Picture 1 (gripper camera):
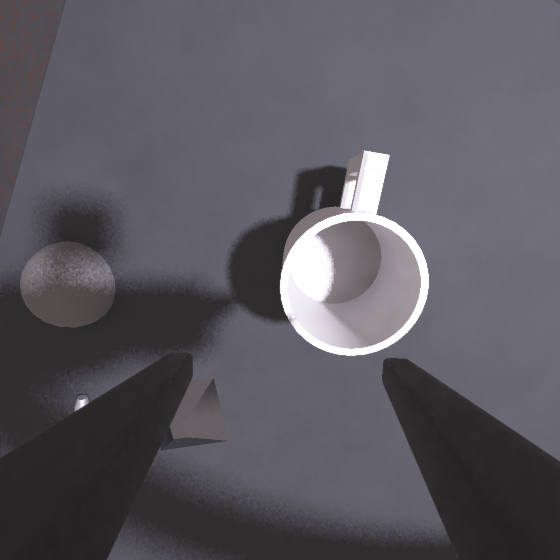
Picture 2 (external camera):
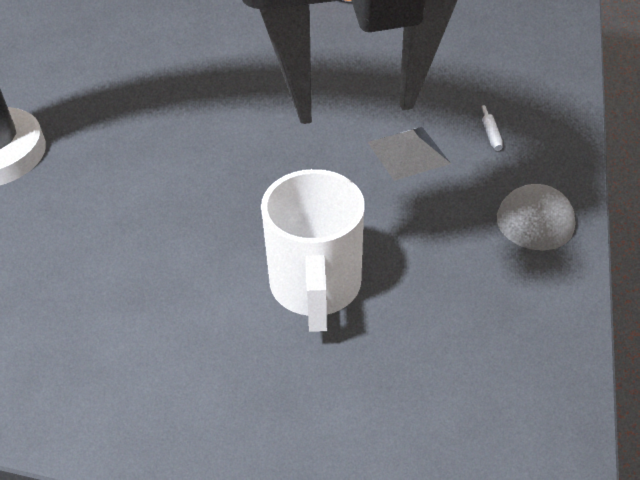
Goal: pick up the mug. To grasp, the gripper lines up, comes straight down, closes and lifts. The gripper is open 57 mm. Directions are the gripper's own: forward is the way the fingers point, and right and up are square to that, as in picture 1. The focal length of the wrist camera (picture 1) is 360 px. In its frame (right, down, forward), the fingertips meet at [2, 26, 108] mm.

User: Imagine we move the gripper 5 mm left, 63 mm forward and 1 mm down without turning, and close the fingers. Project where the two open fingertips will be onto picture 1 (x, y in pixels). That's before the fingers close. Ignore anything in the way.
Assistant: [216, 305] and [337, 307]

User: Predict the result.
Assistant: The fingers miss it, and close on air.

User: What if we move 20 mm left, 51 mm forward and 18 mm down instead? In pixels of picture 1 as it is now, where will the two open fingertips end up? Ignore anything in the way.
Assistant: [181, 349] and [306, 352]

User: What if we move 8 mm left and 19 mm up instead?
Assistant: [163, 303] and [360, 307]
